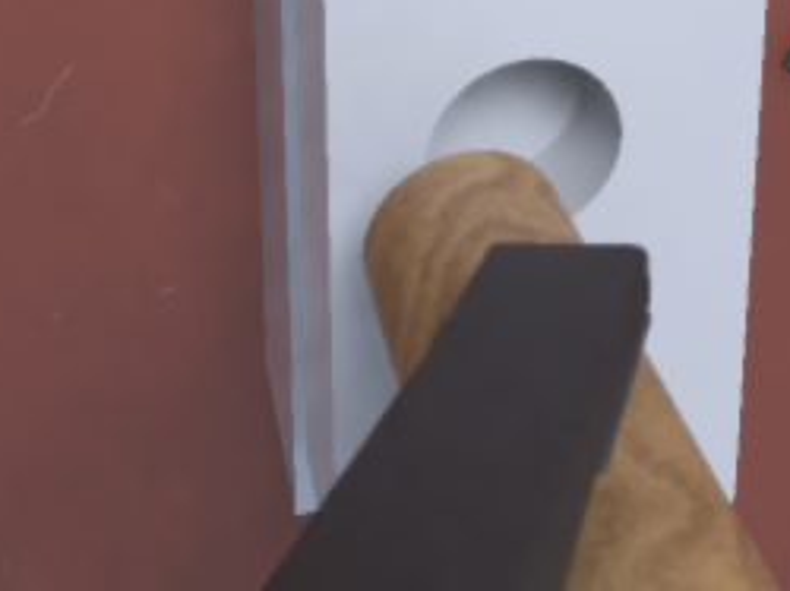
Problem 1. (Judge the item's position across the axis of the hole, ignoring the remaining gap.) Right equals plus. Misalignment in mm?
-10.3 mm
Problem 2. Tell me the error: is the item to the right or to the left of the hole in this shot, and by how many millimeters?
To the left, 10.3 millimeters
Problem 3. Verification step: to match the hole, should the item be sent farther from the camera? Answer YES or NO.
NO
